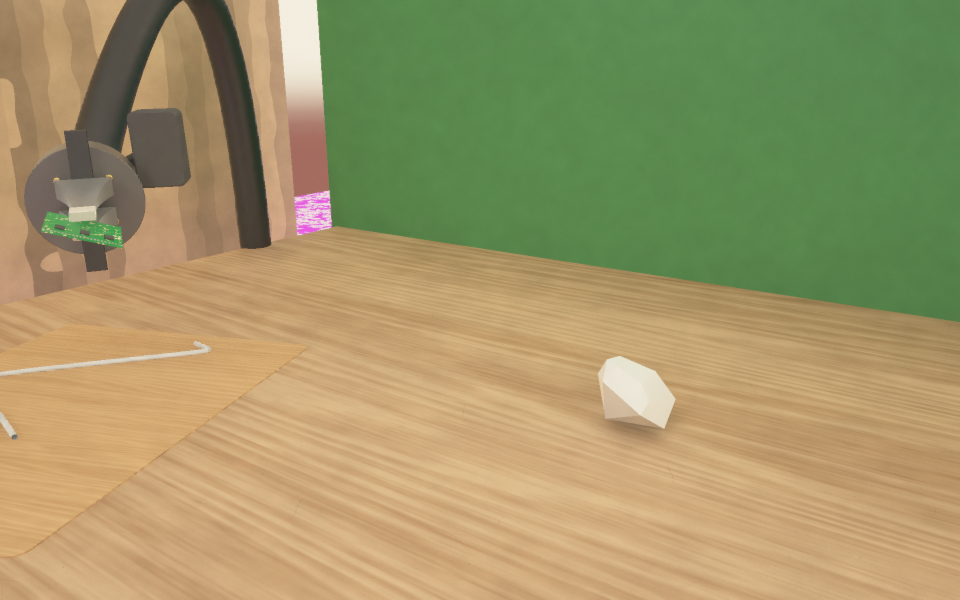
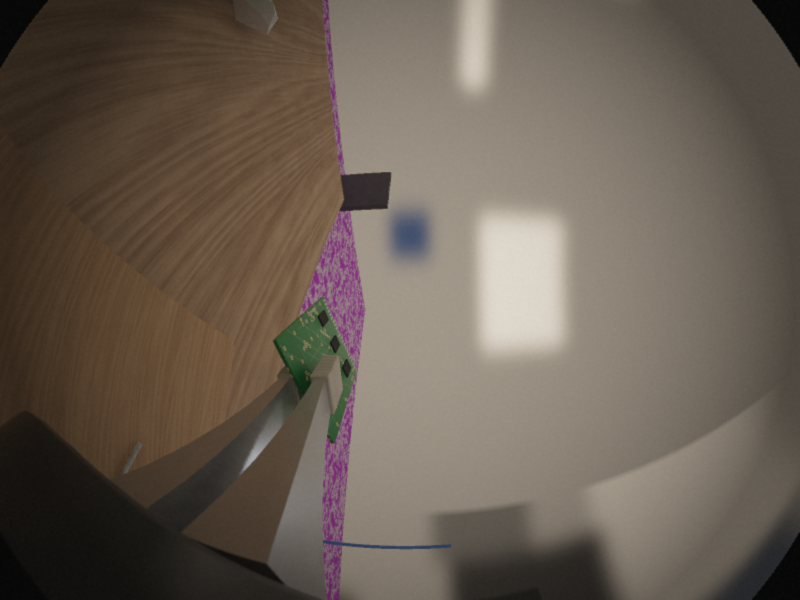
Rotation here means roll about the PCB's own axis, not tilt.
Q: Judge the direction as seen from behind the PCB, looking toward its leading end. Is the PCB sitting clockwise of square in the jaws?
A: No
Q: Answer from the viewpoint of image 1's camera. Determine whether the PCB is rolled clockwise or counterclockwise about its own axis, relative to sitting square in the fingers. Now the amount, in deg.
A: Clockwise, 19.0°
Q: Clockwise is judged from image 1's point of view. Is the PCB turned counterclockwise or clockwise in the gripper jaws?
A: Clockwise
